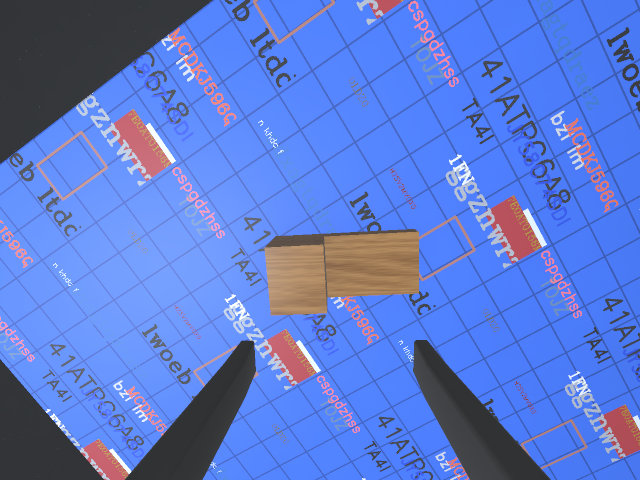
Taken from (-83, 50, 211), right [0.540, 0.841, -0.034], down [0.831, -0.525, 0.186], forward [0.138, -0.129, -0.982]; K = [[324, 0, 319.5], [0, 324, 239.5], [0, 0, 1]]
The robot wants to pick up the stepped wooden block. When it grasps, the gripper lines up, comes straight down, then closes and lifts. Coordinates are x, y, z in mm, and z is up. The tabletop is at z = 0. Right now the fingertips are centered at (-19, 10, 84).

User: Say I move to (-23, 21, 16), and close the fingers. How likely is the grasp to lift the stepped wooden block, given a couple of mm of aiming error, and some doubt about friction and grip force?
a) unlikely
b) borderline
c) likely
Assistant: a

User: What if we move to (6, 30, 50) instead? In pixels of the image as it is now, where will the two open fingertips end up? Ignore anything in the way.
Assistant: (325, 340) and (453, 340)

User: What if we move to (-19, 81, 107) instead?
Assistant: (411, 292) and (621, 291)
